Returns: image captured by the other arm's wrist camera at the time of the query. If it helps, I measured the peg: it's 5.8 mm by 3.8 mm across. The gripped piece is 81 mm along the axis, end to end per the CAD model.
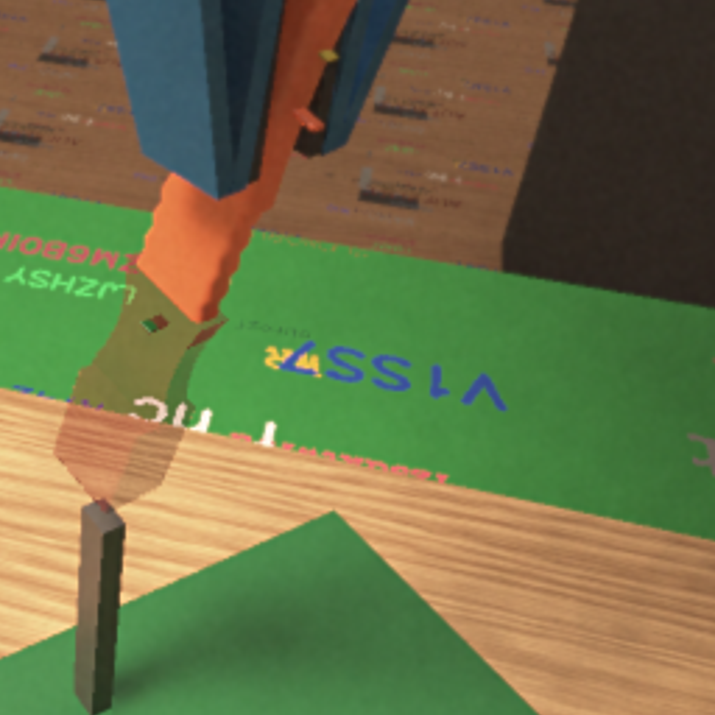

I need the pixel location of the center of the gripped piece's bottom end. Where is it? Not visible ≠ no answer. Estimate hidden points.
[106, 469]

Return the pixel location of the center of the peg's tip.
[103, 515]

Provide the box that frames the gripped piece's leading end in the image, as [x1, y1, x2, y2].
[50, 425, 162, 516]

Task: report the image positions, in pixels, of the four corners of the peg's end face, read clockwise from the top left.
[81, 506], [104, 497], [126, 523], [102, 533]

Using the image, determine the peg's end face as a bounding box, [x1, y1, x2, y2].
[81, 497, 126, 533]

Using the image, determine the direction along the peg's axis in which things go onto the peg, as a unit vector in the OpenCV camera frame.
[-0.04, 0.75, 0.66]

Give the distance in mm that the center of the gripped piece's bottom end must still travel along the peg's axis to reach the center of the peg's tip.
9 mm

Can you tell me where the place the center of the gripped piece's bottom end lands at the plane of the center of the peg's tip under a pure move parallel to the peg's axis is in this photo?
[103, 514]

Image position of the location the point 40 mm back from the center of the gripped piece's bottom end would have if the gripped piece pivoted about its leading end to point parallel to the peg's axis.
[122, 212]

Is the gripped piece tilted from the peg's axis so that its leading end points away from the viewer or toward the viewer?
away

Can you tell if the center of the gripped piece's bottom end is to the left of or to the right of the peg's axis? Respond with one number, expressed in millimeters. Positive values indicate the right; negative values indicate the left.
0

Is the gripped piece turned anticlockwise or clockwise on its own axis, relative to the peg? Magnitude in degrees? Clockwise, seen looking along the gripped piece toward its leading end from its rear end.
anticlockwise, 9.1°

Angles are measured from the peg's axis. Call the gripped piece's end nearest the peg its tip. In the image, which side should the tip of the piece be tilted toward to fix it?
Right

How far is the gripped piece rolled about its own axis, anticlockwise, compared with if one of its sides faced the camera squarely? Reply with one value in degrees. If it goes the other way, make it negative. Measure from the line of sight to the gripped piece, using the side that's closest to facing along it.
-34.5
